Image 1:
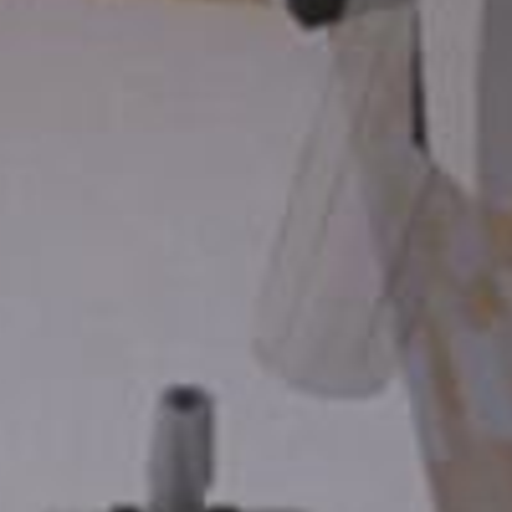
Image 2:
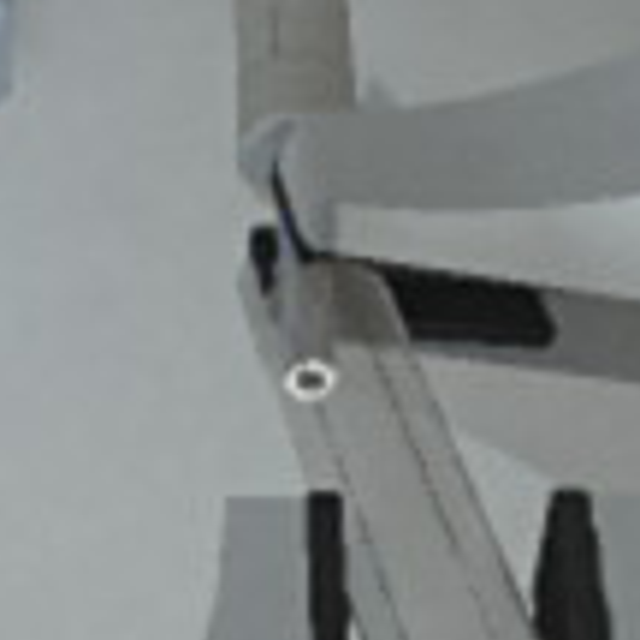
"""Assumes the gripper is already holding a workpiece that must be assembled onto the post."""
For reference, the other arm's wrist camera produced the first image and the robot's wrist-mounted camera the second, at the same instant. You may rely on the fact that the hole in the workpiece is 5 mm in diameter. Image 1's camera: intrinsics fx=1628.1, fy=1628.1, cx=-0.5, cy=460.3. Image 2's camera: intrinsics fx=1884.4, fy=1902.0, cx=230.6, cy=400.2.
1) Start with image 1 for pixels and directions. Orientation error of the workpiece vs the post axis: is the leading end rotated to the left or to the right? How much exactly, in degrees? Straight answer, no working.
7° left

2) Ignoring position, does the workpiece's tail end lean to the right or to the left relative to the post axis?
right

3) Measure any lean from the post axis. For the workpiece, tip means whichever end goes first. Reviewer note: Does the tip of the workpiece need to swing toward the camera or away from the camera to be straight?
The tip needs to swing 9° toward the camera.

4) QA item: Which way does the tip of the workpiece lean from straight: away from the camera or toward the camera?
The tip leans 9° away from the camera.

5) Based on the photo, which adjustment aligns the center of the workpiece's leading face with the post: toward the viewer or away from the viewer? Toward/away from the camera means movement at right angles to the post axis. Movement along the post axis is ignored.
toward

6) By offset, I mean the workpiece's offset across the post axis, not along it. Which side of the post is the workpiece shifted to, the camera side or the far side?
The far side, 3.6 mm.

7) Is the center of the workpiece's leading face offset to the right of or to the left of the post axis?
right

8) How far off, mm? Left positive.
-8.2 mm
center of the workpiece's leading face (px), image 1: (324, 344)
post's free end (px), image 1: (186, 400)
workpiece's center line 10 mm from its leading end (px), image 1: (366, 228)
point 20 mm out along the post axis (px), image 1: (213, 120)
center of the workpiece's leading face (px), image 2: (321, 314)
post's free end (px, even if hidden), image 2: (310, 380)
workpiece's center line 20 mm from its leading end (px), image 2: (396, 506)
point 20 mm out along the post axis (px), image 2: (320, 581)
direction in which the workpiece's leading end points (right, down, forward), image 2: [-0.20, -0.63, 0.75]
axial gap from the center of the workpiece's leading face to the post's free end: 2.9 mm
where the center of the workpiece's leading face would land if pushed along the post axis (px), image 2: (320, 288)
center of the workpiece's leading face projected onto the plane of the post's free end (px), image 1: (318, 381)

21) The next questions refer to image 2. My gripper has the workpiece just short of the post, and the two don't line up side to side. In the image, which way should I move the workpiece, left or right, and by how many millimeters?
Left, 1.1 mm
